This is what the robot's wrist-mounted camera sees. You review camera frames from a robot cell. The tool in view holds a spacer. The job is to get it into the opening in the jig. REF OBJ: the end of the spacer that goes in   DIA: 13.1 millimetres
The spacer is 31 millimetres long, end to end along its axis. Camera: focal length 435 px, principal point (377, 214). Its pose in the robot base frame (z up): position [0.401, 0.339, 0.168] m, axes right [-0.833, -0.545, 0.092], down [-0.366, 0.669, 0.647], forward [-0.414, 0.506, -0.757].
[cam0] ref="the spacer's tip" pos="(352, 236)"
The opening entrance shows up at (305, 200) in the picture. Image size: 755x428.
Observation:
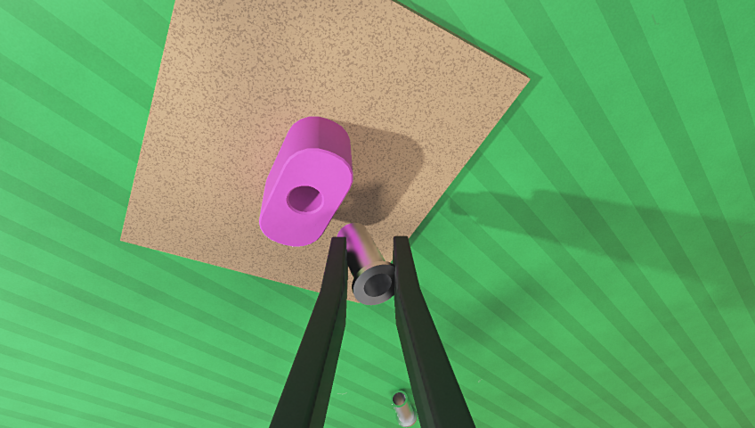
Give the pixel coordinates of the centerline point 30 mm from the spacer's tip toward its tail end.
(376, 283)

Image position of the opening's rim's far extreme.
(306, 213)

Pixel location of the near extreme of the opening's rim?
(304, 186)

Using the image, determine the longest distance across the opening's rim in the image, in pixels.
34 px

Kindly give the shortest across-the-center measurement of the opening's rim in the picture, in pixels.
26 px

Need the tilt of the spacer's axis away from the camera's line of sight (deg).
38 degrees

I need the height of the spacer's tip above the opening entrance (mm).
10 mm

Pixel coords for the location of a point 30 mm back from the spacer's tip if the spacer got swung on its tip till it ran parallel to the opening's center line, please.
(356, 295)

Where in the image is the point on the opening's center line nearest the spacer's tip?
(304, 215)

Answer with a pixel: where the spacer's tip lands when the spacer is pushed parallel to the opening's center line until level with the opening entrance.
(351, 221)

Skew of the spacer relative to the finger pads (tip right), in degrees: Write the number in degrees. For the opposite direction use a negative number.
-18

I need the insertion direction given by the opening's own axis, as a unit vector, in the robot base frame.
[0.00, 0.00, -1.00]

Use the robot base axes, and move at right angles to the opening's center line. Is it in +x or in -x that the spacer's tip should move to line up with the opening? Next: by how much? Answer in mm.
+x, 22 mm

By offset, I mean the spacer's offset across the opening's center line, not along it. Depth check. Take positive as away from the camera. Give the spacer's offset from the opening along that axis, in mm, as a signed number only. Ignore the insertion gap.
+11

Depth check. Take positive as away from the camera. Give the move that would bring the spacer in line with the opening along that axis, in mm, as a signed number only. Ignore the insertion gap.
-11

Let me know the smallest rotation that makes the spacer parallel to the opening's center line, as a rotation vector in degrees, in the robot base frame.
[-15, 7, 0]

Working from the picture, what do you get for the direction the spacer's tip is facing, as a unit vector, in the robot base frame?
[0.13, 0.25, -0.96]

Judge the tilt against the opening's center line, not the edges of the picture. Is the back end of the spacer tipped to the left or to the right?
right

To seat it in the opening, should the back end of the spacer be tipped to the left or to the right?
left

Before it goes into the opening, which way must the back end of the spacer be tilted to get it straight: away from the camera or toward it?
The back end must be tilted 9° away from the camera.

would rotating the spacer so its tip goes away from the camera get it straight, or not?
no
